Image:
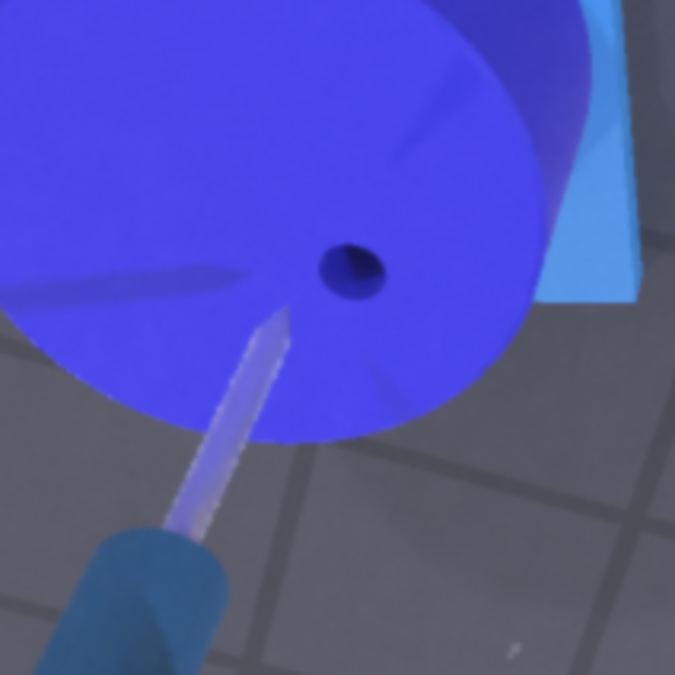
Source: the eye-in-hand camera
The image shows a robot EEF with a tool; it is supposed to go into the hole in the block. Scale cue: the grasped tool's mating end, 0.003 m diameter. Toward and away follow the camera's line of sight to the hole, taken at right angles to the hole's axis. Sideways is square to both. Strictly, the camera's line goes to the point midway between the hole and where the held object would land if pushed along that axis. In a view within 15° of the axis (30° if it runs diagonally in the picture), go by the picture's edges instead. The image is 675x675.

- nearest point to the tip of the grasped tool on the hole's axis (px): [335, 312]
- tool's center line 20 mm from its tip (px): [219, 452]
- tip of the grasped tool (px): [286, 307]
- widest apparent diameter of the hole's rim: 69 px
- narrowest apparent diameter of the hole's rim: 55 px
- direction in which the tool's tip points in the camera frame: [0.03, -0.50, 0.87]
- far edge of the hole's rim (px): [341, 297]
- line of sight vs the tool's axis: 38°
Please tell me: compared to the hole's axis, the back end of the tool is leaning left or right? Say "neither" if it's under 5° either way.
neither
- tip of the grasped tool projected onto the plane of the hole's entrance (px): [304, 268]
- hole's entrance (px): [352, 272]
